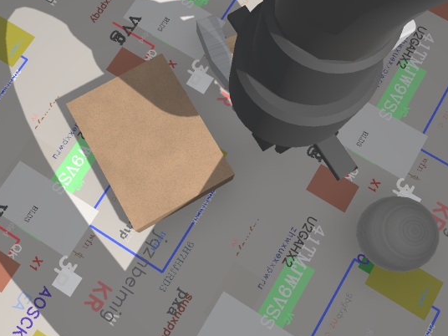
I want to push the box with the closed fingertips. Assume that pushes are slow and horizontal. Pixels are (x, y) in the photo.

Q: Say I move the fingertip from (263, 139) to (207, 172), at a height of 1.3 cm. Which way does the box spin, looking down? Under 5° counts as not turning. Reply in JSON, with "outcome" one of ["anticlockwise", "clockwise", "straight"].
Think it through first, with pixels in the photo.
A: In the photo, it goes mostly left.
The center of mass is at (150, 142).
The push's line passes below the center of mass.
Pushing left, below the center of mass, turns it clockwise.
Answer: {"outcome": "clockwise"}
